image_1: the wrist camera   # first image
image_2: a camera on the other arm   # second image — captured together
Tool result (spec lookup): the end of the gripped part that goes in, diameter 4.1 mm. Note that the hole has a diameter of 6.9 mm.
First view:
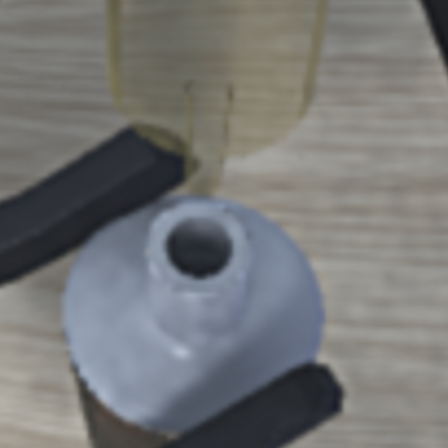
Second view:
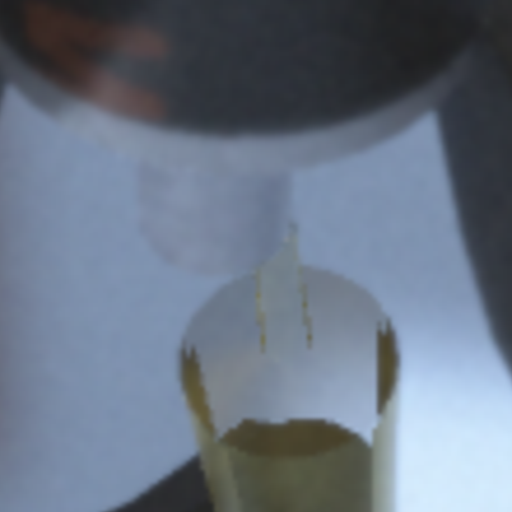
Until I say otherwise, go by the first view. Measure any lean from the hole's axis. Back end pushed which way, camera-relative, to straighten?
Toward the camera.
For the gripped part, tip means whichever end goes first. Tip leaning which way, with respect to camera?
Toward the camera.
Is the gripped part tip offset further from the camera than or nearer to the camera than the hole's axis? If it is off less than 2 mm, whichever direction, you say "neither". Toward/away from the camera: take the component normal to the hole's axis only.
further
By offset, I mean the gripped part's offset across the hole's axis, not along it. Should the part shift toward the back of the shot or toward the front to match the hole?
Toward the front
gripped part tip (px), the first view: (203, 184)
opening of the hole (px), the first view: (199, 247)
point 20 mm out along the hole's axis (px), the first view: (205, 178)
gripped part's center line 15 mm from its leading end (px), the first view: (208, 106)
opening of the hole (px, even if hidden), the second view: (214, 215)
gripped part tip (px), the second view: (272, 230)
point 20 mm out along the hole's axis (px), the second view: (205, 362)
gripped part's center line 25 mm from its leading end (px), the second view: (291, 378)
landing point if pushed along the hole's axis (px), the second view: (277, 188)
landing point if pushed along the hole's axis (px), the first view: (201, 201)
